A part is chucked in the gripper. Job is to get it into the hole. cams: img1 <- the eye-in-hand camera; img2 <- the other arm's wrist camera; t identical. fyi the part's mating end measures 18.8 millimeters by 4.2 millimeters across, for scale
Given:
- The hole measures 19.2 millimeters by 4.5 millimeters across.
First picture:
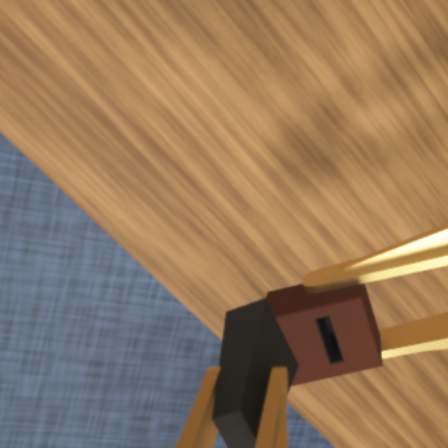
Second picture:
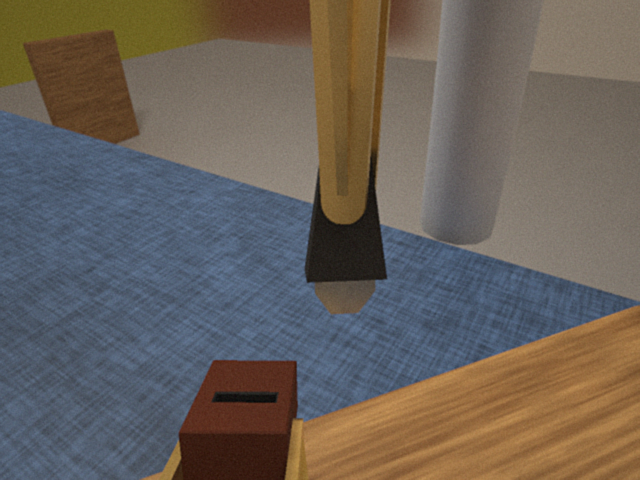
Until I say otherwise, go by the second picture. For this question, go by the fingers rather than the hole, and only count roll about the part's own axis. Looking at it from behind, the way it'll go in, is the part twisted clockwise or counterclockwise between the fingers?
counterclockwise
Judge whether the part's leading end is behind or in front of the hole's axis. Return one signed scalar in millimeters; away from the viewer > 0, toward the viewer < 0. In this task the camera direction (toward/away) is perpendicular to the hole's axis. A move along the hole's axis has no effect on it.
7.1
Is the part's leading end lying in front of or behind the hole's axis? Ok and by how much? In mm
Behind, 7.1 mm
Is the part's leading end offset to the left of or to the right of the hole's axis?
Right
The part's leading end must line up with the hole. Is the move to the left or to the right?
Left
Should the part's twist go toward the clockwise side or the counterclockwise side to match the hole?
clockwise
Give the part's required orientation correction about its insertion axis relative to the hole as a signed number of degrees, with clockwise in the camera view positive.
7°
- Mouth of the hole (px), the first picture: (329, 340)
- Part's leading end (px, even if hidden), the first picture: (269, 313)
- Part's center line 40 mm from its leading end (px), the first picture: (246, 407)
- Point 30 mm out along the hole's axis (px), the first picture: (326, 399)
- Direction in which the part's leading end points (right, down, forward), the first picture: [0.03, -0.28, 0.96]
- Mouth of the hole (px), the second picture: (245, 397)
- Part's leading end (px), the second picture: (344, 312)
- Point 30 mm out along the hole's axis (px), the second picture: (240, 308)
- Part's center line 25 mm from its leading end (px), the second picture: (344, 236)
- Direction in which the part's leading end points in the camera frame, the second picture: [0.01, 0.96, 0.26]
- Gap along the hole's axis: 24.2 mm
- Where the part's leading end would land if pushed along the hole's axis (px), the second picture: (343, 379)
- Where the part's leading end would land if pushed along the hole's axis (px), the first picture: (278, 273)
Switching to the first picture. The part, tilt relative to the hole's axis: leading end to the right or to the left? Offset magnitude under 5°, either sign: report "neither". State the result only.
neither
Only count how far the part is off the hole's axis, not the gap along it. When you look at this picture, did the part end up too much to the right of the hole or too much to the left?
left
